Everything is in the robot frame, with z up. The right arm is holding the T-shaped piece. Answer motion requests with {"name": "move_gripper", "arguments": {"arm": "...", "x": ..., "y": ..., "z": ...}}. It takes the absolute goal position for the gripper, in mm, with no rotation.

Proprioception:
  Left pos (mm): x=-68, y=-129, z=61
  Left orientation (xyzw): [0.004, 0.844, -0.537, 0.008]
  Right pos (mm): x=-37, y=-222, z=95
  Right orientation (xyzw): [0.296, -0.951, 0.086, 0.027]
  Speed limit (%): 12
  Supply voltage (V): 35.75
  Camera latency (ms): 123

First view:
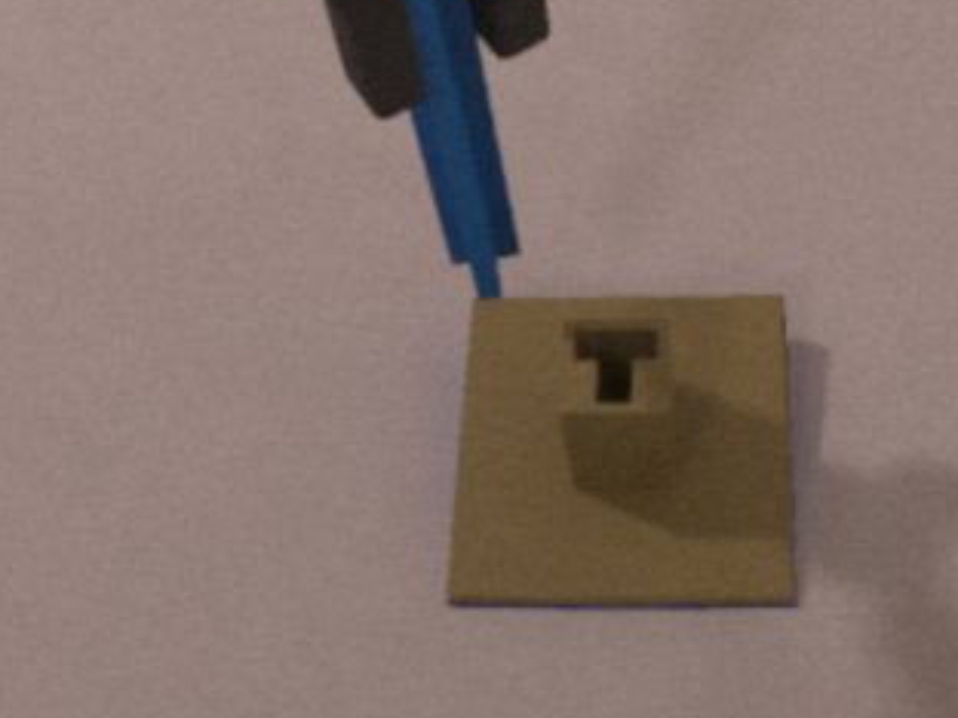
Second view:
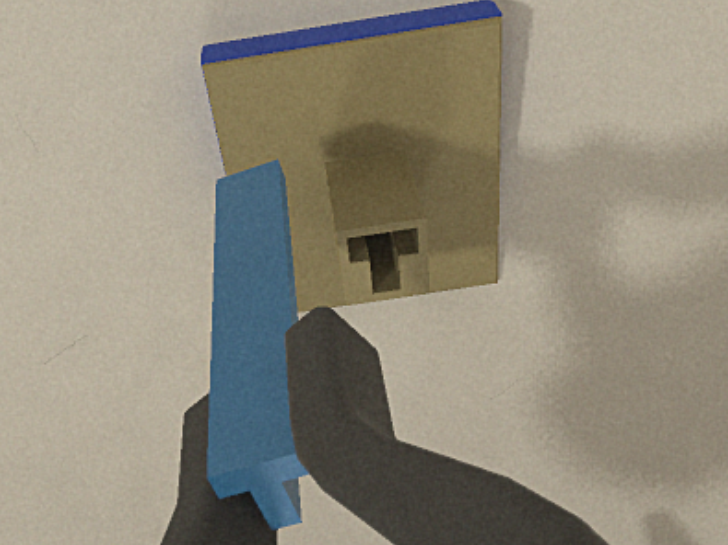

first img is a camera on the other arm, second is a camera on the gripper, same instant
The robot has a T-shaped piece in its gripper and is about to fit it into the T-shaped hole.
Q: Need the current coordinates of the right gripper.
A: x=-37, y=-222, z=95
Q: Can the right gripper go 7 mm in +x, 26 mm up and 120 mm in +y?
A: {"name": "move_gripper", "arguments": {"arm": "right", "x": -30, "y": -102, "z": 121}}
